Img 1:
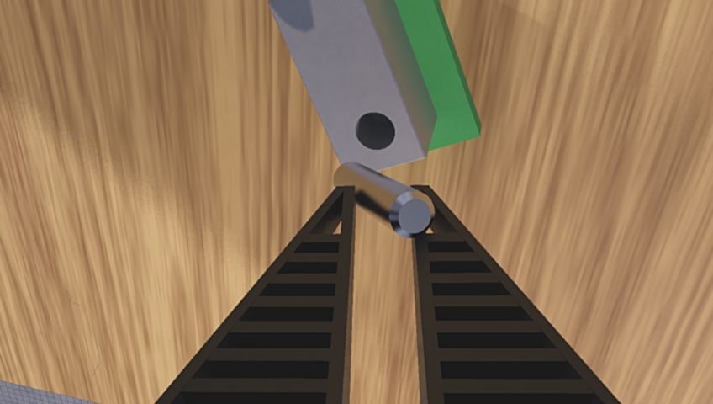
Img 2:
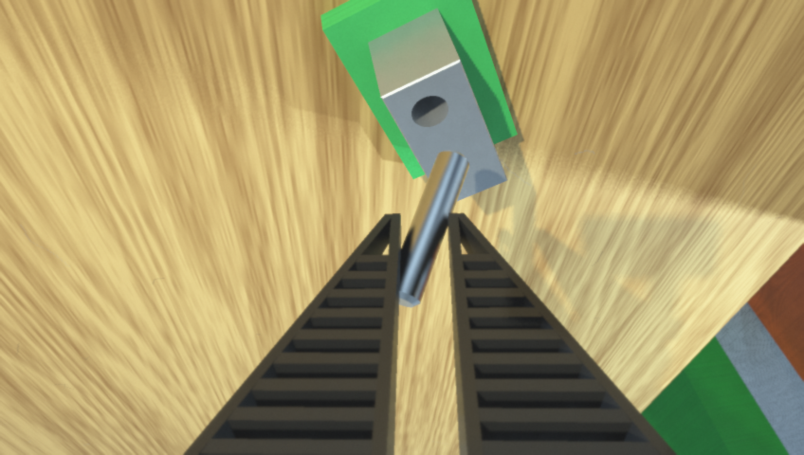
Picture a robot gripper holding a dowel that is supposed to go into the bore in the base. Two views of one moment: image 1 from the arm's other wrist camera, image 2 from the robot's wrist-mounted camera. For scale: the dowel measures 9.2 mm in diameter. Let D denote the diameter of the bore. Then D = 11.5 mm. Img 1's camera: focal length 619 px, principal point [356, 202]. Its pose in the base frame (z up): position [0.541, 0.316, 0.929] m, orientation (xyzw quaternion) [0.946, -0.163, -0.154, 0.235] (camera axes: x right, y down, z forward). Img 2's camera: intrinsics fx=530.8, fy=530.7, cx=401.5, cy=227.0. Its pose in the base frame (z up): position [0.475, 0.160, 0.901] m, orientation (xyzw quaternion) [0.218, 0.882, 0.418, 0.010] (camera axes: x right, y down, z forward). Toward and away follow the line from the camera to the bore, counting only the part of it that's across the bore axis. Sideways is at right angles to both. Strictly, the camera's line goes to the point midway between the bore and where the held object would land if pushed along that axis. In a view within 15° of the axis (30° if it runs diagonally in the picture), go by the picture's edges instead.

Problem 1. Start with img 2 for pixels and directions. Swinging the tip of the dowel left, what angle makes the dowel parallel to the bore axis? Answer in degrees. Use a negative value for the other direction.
34

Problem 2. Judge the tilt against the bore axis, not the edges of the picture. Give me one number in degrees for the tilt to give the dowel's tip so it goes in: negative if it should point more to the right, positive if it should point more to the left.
+34°

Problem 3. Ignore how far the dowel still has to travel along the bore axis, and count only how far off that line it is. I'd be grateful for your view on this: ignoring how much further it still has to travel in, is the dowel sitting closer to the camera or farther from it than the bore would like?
closer

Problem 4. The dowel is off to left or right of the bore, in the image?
Right

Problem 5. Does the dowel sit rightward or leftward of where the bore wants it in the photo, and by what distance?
Rightward, 2.5 mm

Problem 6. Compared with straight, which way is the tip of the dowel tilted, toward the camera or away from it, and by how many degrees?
Toward the camera, 10°

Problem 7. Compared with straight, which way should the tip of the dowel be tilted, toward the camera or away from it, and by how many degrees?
Away from the camera, 10°
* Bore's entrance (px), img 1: [375, 131]
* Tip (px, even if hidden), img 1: [349, 178]
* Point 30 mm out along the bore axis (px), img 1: [351, 181]
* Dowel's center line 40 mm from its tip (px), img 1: [409, 213]
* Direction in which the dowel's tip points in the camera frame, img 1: [-0.30, -0.20, 0.93]
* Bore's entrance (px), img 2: [430, 111]
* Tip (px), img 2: [454, 157]
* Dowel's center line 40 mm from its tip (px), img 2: [404, 291]
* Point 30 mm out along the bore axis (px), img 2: [452, 179]
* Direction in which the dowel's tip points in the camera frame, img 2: [0.34, -0.87, 0.36]
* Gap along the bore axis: 24.3 mm
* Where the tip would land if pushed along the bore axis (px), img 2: [436, 104]
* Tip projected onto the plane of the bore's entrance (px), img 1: [368, 139]

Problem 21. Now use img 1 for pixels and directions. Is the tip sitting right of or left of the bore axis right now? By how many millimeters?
Left, 0.7 mm
